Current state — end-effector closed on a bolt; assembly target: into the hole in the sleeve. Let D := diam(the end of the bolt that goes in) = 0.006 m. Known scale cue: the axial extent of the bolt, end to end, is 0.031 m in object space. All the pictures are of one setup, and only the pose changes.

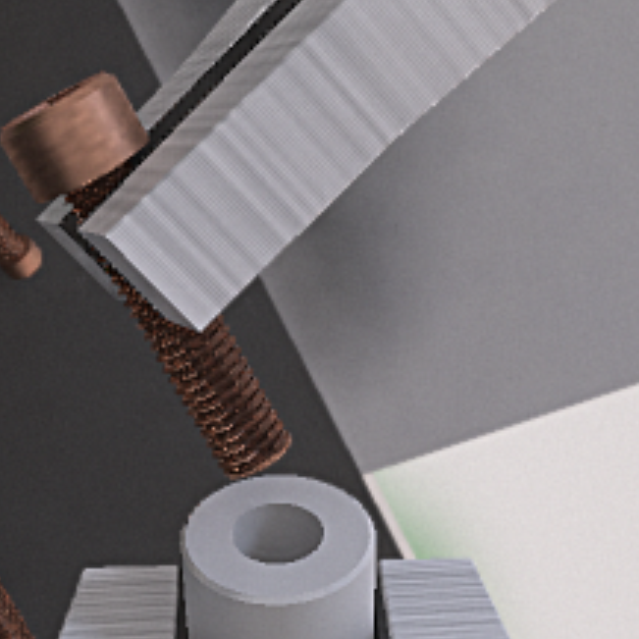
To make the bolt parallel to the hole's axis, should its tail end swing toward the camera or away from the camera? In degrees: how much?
15 degrees toward
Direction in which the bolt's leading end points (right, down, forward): [0.47, 0.83, 0.30]

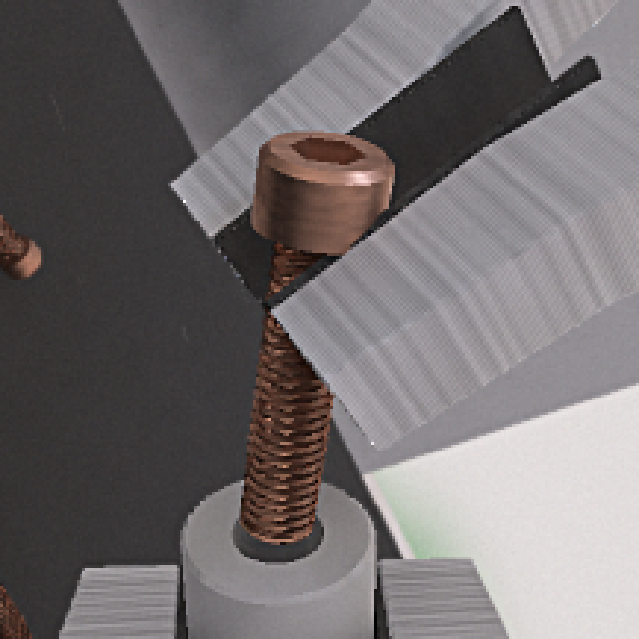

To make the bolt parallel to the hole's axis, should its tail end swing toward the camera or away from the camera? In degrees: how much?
6 degrees toward
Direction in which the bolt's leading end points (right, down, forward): [-0.12, 0.88, 0.47]

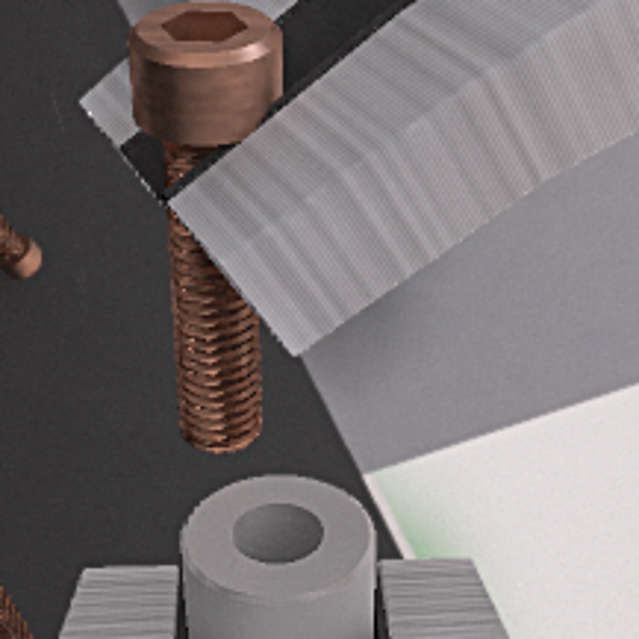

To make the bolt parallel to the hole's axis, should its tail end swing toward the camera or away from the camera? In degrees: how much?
2 degrees away
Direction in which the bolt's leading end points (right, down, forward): [0.01, 0.81, 0.59]

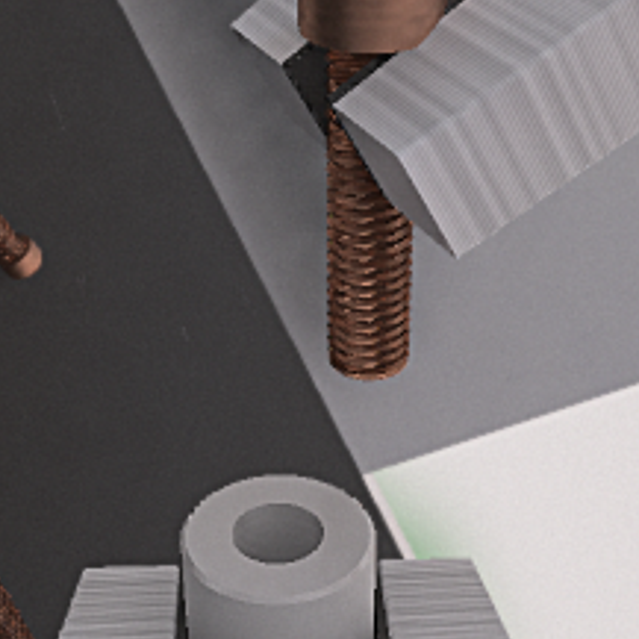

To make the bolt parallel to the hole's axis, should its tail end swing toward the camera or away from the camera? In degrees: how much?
0 degrees
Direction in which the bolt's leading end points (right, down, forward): [0.03, 0.83, 0.56]

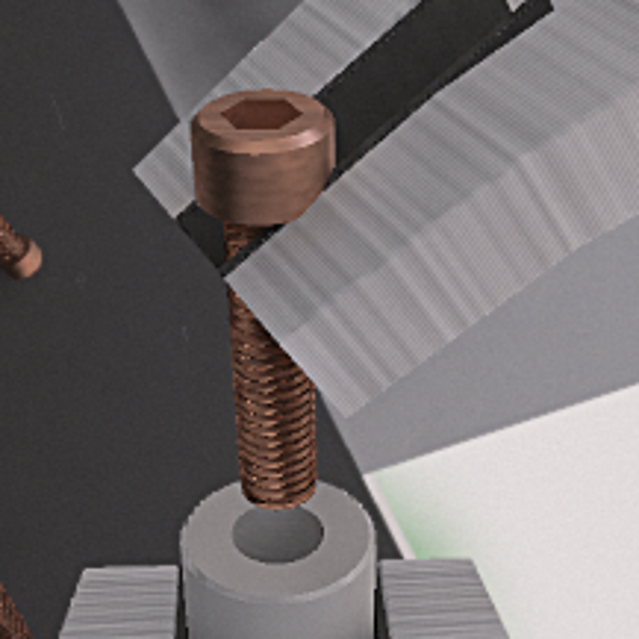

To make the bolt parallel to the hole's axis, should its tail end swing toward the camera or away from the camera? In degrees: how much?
0 degrees
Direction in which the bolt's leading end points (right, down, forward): [0.04, 0.83, 0.56]

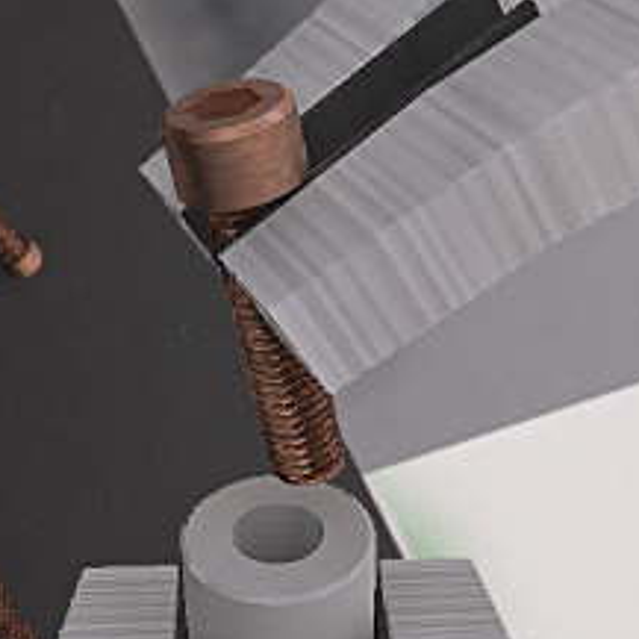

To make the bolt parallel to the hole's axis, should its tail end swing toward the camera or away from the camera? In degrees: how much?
1 degree toward
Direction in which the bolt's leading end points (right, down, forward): [0.19, 0.82, 0.54]

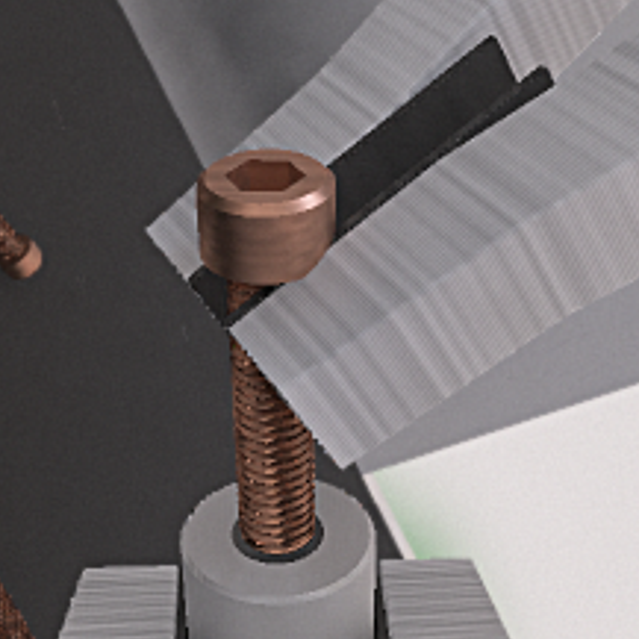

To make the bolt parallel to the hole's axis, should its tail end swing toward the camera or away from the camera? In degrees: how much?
0 degrees
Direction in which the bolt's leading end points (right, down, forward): [0.03, 0.83, 0.56]

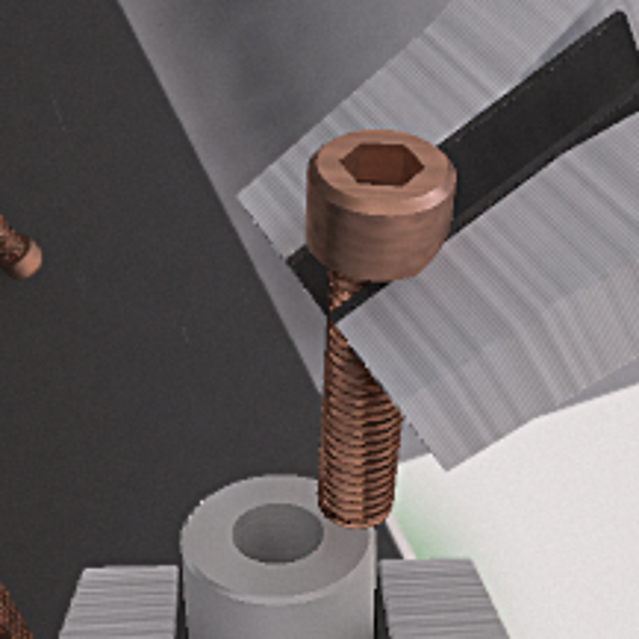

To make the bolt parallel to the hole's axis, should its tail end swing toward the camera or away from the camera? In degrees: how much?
8 degrees away
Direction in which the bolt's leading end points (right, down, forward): [-0.02, 0.75, 0.66]
